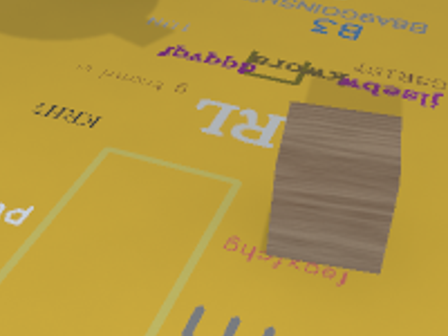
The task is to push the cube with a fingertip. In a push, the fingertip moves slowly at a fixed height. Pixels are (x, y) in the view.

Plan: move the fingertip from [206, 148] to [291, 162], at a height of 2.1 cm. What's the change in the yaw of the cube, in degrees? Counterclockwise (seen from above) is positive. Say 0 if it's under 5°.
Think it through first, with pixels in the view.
In the view, it goes mostly right.
The center of mass is at [334, 185]. Projected to the push's height, it's at [337, 166].
The push's line passes through the center of mass.
Pushing right, through the center of mass, slides it with almost no turn.
Answer: 0
